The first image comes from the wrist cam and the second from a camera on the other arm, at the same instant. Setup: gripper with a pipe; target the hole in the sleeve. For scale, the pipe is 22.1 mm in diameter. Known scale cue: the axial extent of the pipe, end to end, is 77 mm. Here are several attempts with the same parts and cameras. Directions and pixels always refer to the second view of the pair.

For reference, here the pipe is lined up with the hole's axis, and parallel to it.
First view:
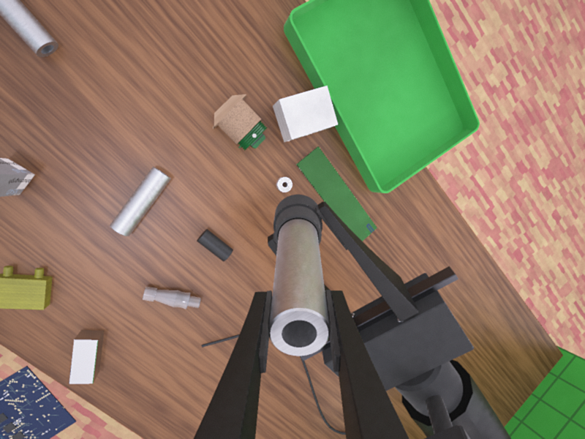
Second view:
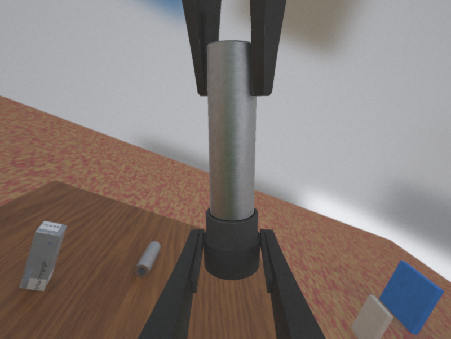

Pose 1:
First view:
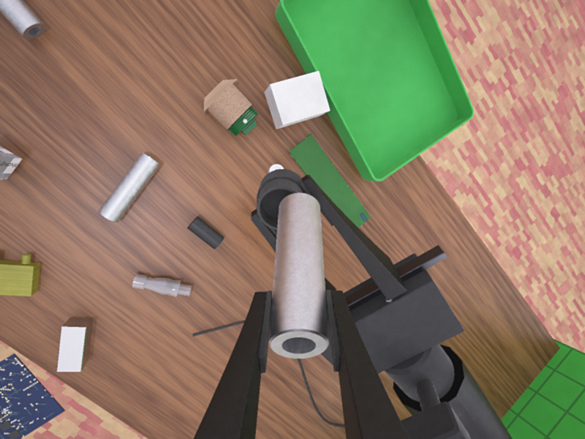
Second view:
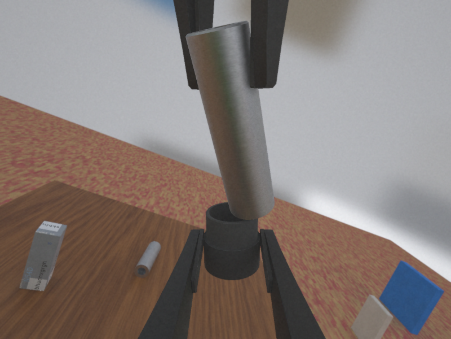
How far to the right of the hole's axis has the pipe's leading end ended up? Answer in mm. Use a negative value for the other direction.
9.9
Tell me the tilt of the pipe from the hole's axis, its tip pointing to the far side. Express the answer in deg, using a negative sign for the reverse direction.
16
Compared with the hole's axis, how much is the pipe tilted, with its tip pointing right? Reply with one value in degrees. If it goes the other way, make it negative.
11
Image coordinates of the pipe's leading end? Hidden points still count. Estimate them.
(251, 204)
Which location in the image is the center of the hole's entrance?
(232, 211)
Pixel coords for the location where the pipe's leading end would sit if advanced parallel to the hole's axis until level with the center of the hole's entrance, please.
(251, 214)
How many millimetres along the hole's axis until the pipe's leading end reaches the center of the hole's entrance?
5.7 mm
